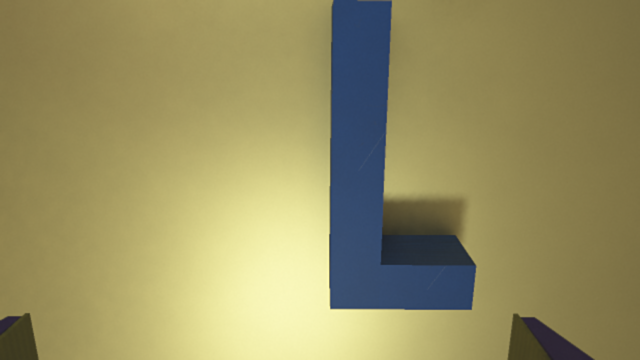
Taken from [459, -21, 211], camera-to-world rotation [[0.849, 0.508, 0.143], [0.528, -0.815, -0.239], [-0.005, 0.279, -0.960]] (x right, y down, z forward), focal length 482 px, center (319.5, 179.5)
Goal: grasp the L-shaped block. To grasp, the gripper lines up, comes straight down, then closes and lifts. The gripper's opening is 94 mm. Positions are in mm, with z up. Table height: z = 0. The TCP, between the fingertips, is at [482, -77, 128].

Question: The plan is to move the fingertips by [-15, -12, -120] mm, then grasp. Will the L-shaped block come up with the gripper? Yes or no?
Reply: No
